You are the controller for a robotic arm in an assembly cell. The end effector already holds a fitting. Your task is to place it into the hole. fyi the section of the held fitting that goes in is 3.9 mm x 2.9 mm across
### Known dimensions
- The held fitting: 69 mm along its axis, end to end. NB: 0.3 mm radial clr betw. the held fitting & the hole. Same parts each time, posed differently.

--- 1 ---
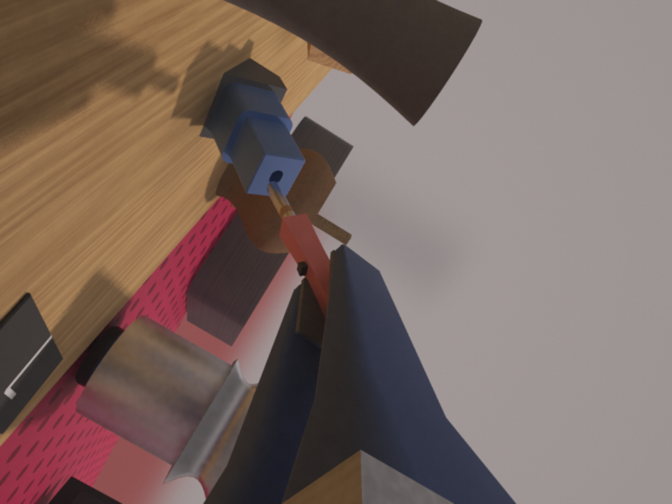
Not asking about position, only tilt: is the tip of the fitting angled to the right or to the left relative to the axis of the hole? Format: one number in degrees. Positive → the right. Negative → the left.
-2.0
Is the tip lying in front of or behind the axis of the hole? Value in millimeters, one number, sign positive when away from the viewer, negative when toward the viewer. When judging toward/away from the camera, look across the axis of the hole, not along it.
-1.9
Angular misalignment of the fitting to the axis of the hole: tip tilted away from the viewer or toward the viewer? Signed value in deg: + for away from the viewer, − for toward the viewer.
2.2
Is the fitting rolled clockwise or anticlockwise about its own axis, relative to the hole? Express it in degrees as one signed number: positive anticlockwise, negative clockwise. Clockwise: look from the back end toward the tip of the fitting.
16.8
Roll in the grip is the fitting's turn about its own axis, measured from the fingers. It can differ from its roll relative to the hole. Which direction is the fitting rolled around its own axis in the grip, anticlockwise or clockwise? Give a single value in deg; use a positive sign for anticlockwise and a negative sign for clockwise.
31.4
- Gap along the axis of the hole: 4.2 mm

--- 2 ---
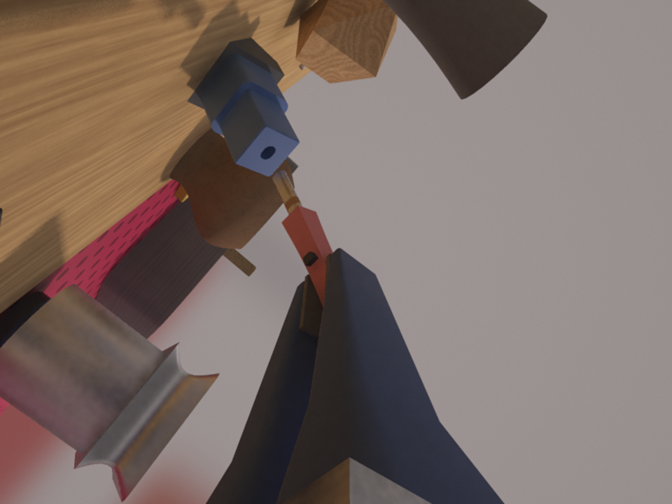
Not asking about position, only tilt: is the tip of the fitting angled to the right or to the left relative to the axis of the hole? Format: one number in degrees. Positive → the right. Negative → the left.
0.0
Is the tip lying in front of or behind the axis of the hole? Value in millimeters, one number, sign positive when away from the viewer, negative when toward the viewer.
0.0
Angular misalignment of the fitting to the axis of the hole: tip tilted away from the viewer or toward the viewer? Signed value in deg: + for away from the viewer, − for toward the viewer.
0.0
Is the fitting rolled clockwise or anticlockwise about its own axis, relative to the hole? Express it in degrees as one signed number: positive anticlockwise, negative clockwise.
0.0
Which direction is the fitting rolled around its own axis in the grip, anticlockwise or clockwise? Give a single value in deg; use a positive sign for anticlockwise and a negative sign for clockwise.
0.0
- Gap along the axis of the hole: 8.6 mm

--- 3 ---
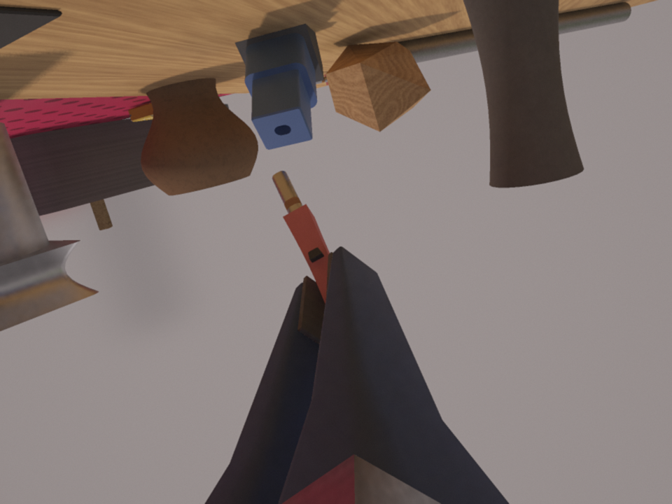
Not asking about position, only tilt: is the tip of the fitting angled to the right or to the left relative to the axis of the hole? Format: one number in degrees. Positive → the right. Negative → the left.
-18.3
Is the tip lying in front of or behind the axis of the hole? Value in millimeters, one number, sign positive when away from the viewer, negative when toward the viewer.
-0.9
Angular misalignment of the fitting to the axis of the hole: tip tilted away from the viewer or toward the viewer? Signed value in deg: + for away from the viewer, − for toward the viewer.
3.7
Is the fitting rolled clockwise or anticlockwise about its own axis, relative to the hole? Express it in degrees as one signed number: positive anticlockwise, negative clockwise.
4.0
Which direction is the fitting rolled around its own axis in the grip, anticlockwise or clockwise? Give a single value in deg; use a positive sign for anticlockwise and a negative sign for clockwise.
-26.1
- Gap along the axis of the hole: 16.6 mm

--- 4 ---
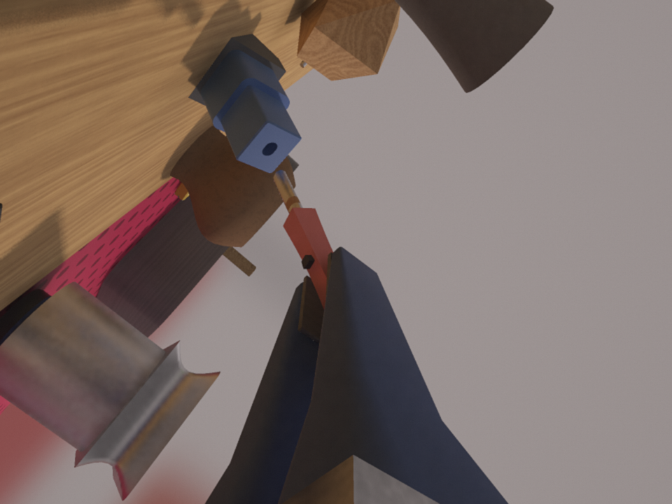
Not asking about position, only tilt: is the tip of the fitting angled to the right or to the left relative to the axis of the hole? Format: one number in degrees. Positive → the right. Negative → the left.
0.0
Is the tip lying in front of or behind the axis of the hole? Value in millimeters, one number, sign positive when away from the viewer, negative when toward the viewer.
1.0
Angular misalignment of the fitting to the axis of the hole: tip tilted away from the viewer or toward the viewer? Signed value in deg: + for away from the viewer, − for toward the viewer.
0.0
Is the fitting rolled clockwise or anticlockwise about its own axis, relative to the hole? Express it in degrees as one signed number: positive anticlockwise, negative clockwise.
18.5
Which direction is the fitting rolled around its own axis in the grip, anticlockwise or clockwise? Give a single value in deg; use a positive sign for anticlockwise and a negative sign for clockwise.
18.5
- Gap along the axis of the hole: 8.5 mm
